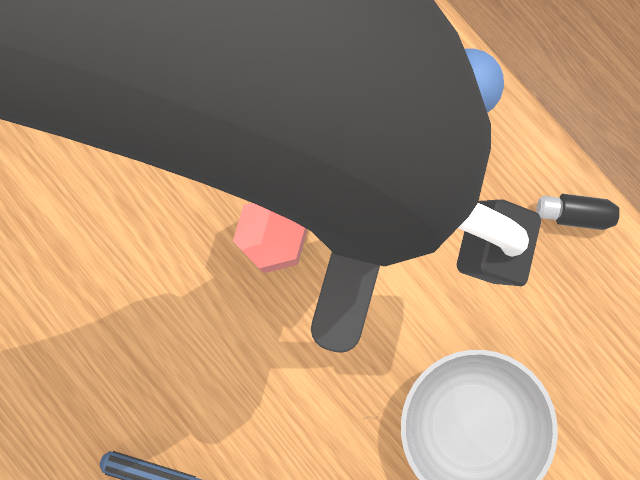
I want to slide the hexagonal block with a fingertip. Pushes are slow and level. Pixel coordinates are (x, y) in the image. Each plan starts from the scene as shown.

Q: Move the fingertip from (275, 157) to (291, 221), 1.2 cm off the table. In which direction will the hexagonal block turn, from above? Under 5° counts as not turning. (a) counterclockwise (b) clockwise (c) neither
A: b

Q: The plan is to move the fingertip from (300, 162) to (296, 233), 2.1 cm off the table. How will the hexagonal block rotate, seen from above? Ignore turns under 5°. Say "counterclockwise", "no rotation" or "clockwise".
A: clockwise

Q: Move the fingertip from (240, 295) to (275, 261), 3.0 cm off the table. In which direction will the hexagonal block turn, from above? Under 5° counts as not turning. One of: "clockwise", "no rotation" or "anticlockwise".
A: anticlockwise

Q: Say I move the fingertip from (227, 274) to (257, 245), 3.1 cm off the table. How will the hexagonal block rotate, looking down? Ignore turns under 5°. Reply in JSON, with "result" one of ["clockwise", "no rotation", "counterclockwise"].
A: {"result": "no rotation"}

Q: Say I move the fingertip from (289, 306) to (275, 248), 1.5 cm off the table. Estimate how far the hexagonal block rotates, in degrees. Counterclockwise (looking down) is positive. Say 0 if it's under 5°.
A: 0

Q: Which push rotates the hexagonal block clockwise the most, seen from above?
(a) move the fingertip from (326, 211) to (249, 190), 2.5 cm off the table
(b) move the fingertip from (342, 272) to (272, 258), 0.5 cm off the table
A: (b)

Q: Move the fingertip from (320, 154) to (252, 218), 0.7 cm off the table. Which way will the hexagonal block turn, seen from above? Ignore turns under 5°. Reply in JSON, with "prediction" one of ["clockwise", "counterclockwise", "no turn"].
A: {"prediction": "counterclockwise"}

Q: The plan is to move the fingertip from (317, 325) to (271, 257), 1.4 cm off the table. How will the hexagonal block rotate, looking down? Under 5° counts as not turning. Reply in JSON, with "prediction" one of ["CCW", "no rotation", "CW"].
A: {"prediction": "CW"}

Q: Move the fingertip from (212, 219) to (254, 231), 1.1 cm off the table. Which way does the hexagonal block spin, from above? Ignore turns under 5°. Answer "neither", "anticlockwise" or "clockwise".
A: neither

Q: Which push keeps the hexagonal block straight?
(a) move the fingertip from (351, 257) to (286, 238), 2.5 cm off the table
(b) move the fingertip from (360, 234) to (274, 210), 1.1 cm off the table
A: (a)
